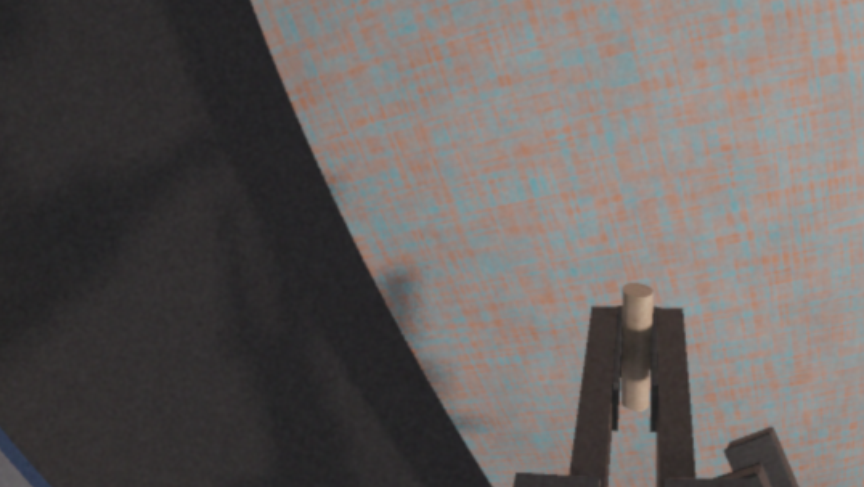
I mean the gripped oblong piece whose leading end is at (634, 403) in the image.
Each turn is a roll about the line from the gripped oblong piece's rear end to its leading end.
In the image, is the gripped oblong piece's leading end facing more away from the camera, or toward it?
away

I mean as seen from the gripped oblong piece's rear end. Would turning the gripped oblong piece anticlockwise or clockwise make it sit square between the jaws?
anticlockwise

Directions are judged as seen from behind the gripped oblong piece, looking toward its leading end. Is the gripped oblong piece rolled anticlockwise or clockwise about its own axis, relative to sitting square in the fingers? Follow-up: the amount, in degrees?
28° clockwise

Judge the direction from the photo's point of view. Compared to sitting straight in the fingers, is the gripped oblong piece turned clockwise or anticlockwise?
clockwise

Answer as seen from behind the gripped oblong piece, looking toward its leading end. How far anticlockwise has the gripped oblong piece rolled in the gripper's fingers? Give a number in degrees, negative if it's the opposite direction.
-28
